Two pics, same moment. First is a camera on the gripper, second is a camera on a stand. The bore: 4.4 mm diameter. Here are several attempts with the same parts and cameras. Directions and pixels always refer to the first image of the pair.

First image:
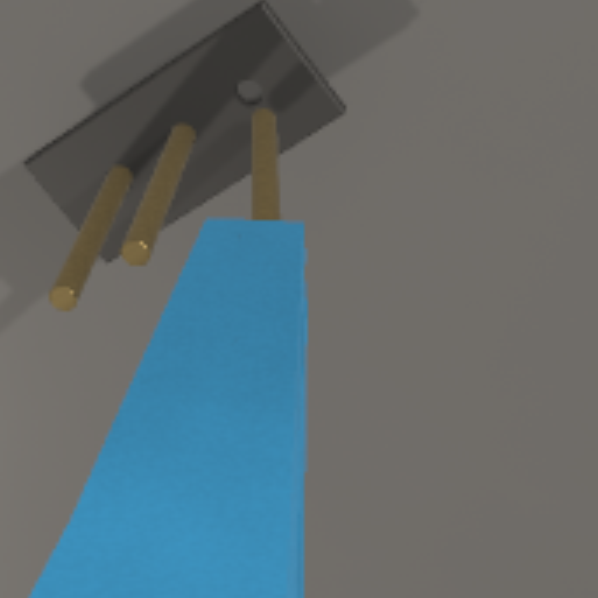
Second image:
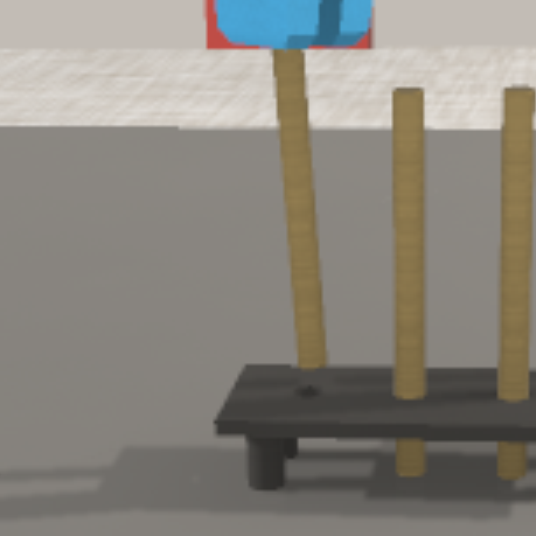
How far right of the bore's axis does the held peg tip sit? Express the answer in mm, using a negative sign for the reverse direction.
3
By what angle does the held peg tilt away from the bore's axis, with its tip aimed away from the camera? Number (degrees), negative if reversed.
-1
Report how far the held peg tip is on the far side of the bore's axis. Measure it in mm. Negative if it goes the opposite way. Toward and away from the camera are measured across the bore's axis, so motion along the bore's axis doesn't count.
3
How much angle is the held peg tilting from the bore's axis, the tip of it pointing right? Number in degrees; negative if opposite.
-7

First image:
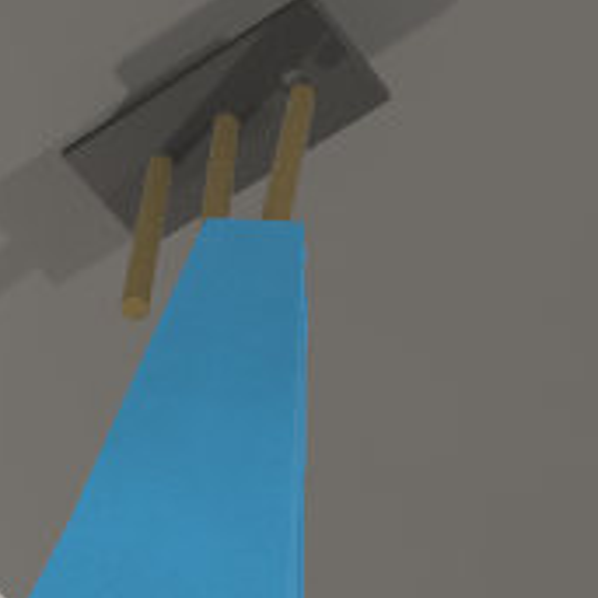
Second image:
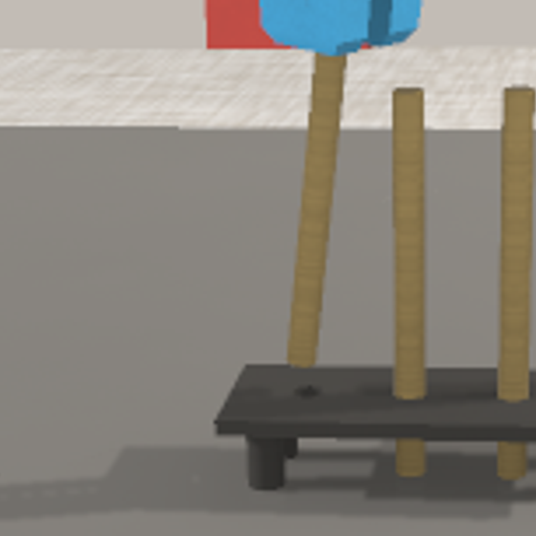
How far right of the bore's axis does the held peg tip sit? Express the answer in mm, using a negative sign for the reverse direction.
1
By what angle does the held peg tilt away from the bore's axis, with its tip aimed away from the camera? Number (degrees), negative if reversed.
-4
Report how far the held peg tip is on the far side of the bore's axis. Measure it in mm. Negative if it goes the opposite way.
0
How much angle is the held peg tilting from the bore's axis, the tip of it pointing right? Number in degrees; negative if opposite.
6

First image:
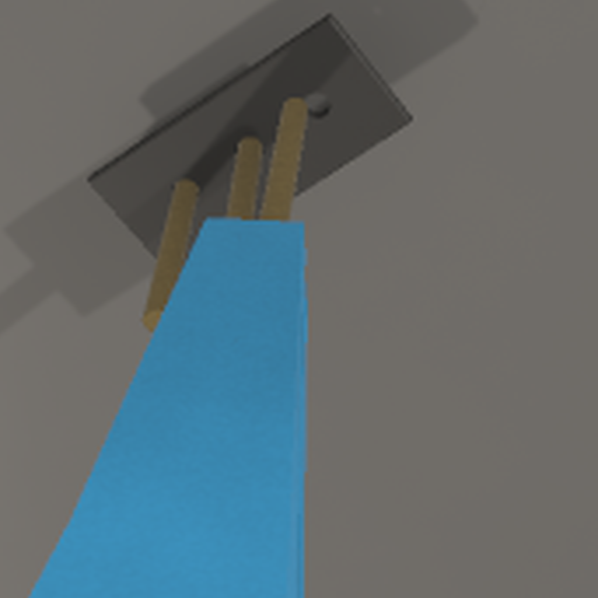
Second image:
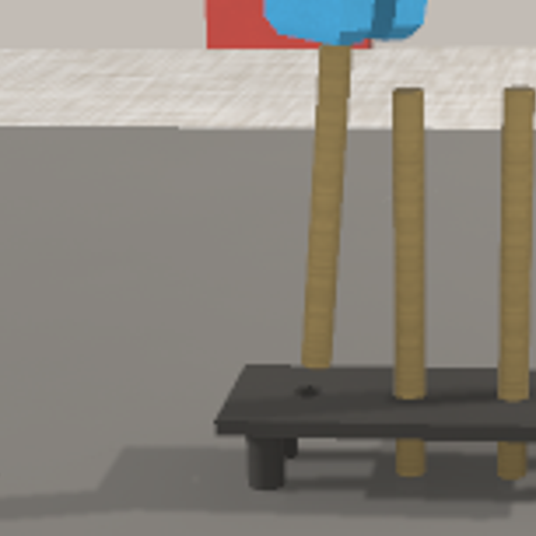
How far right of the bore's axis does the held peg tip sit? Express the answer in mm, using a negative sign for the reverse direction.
-3
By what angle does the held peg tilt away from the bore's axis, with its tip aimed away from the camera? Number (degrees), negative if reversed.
-4
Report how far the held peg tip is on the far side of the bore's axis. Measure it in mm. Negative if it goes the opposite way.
-1
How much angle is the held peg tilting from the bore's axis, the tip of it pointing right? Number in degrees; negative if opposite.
3

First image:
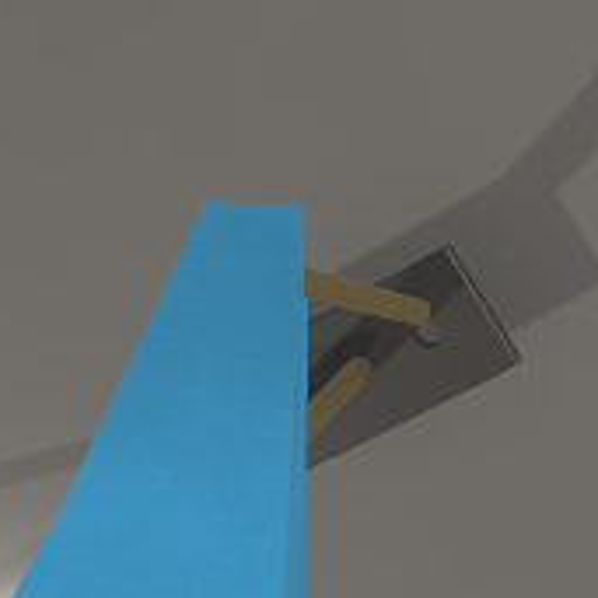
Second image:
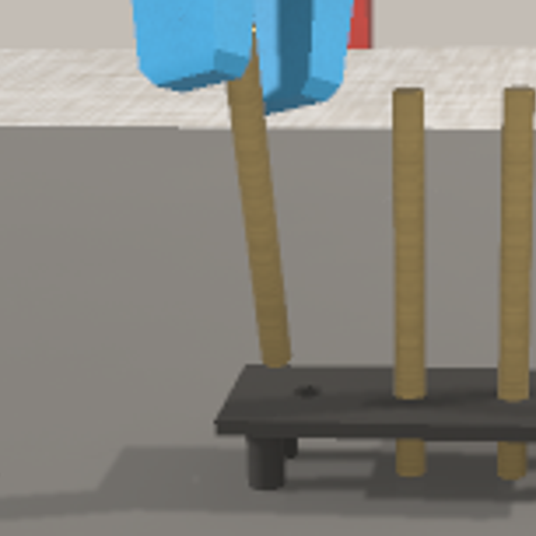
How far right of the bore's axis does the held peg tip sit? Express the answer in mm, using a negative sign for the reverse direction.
1
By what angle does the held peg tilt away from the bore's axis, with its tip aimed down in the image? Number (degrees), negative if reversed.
22
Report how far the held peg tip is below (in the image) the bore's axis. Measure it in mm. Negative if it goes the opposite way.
-5
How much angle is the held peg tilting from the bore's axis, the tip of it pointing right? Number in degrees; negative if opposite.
14

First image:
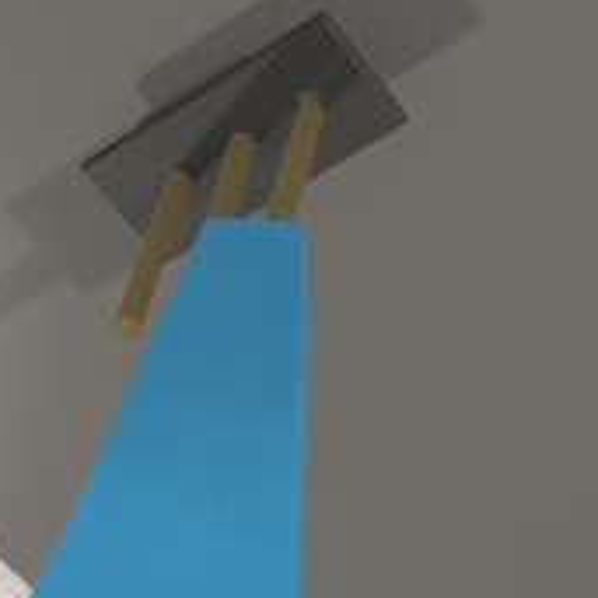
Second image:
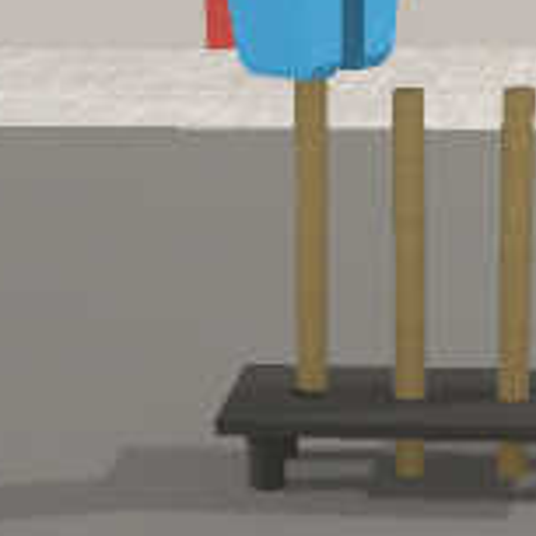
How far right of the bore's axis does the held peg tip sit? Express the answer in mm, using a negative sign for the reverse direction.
1
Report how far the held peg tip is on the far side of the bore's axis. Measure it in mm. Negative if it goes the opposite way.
1
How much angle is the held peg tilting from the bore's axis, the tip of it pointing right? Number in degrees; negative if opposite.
2

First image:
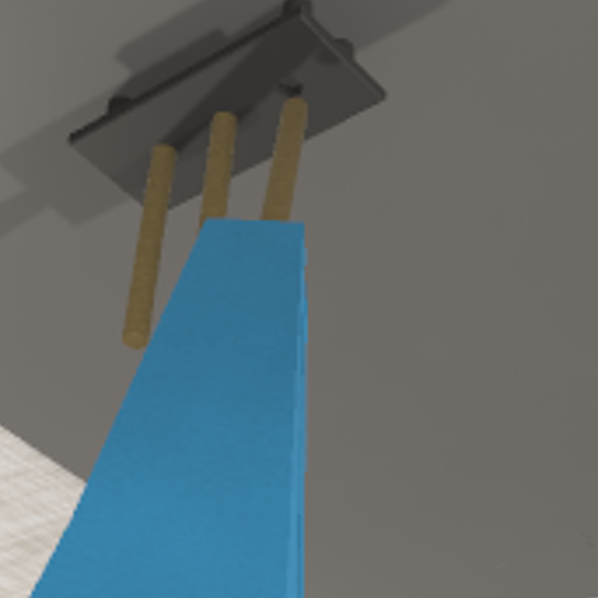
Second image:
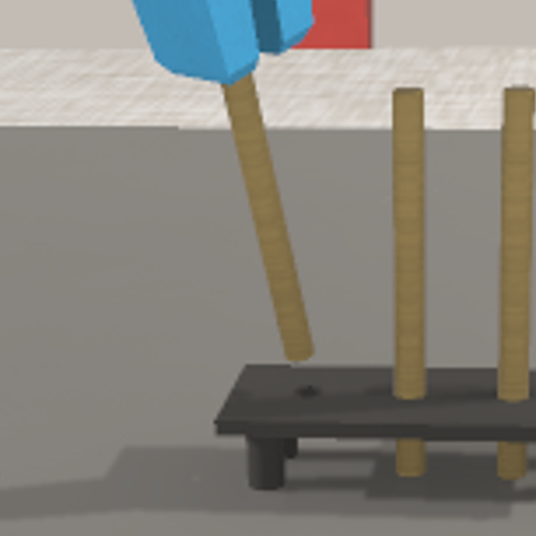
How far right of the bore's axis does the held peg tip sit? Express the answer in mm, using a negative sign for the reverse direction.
1
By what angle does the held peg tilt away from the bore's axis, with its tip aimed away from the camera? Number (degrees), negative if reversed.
15
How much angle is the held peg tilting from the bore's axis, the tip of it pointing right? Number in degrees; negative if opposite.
3
